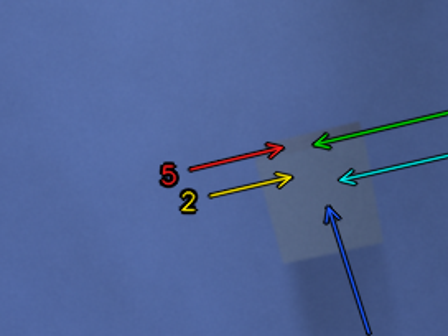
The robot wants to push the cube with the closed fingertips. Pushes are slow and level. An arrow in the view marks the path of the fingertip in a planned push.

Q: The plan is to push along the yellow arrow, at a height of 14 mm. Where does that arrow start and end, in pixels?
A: From [210, 195] to [290, 177]

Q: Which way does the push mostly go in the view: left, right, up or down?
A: right

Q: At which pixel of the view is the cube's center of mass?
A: [322, 190]

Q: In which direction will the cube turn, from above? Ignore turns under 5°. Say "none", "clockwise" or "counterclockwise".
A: clockwise
